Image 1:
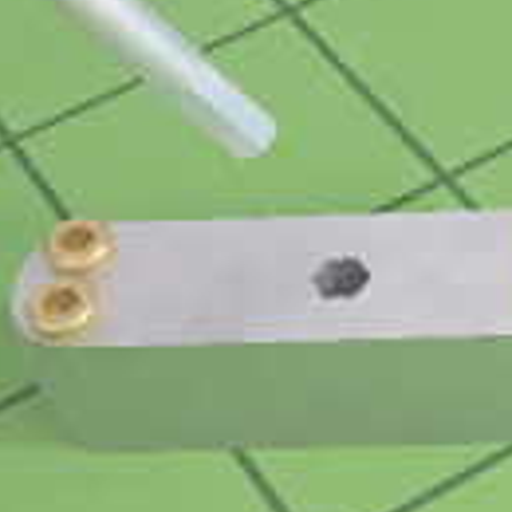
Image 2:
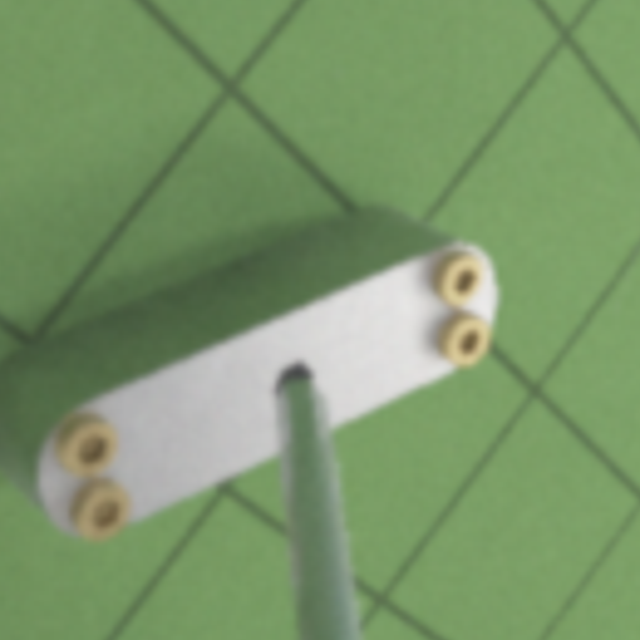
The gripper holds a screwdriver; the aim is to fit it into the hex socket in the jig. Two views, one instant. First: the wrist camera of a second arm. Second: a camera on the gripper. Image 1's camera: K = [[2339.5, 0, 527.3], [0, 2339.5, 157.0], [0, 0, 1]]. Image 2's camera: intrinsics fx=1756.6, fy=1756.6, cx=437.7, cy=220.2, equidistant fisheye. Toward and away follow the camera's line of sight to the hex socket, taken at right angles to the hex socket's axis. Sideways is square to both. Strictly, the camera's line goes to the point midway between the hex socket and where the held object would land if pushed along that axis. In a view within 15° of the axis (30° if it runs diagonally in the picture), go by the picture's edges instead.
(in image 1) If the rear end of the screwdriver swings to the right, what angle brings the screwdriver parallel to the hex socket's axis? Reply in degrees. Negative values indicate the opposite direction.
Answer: 31
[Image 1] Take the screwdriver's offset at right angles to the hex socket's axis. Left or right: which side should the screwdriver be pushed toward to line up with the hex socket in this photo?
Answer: right
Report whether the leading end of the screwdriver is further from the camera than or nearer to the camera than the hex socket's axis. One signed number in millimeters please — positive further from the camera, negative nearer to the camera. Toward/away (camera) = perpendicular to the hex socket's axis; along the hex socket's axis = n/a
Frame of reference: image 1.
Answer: 8
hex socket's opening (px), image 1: [341, 278]
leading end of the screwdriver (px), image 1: [258, 140]
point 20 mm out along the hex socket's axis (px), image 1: [305, 116]
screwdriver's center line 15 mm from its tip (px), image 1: [141, 40]
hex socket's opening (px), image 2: [294, 383]
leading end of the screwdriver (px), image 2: [300, 398]
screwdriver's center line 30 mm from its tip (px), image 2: [324, 598]
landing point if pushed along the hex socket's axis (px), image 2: [236, 354]
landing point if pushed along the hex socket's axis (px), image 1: [280, 230]
